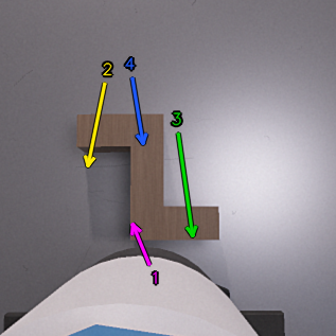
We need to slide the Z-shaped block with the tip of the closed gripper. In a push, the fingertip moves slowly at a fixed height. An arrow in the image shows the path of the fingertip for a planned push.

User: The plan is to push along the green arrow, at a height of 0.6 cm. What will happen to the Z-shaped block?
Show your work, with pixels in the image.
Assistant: The push goes from [178, 133] to [192, 235].
In the image, it goes mostly down.
The center of mass is at [147, 177].
The push's line passes right of the center of mass.
Pushing down, right of the center of mass, turns it clockwise.
Answer: It slides, and turns clockwise by about 15° (seen from above).
